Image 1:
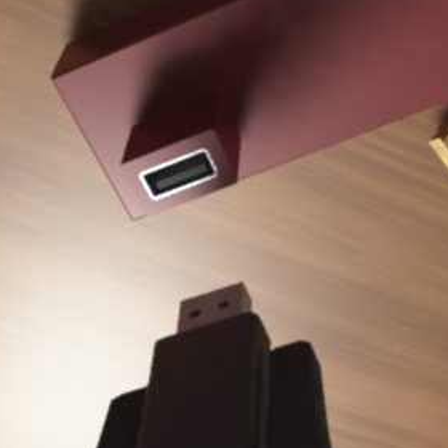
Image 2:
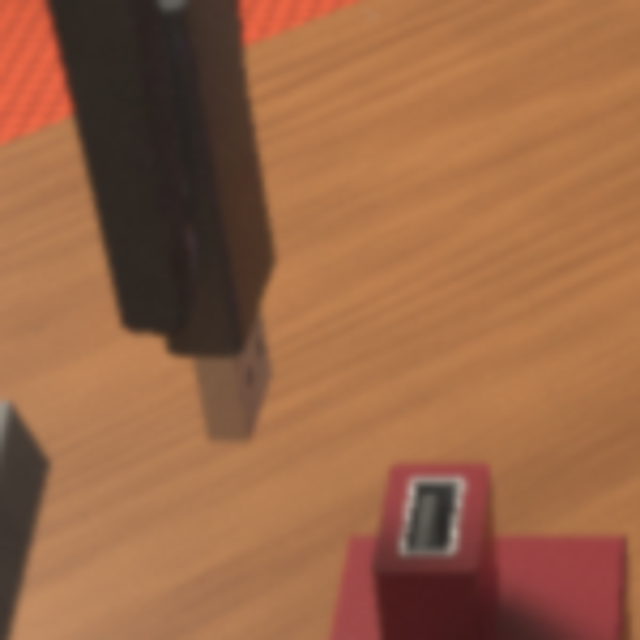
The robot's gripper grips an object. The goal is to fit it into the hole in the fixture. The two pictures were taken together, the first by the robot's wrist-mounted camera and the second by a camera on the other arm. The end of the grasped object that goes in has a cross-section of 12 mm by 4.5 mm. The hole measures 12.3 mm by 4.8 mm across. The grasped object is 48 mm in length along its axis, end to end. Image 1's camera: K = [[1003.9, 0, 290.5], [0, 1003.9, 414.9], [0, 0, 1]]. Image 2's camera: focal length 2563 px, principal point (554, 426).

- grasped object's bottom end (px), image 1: (216, 300)
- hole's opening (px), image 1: (178, 174)
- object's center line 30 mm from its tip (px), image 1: (206, 412)
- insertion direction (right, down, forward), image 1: [0.00, -0.64, 0.77]
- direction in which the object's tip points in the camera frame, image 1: [-0.01, -0.66, 0.75]
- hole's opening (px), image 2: (432, 515)
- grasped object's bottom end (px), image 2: (241, 408)
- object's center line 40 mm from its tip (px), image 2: (178, 54)
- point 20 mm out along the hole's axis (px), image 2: (417, 356)
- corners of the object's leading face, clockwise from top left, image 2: (230, 375), (273, 374), (251, 442), (207, 442)
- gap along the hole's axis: 13 mm
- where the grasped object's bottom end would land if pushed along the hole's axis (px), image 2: (256, 512)
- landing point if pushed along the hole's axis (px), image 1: (220, 260)

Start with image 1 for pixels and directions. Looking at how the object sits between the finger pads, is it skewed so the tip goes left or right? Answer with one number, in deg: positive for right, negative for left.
0

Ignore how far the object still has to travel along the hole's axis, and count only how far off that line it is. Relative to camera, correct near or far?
Near

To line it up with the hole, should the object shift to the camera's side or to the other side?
the camera's side
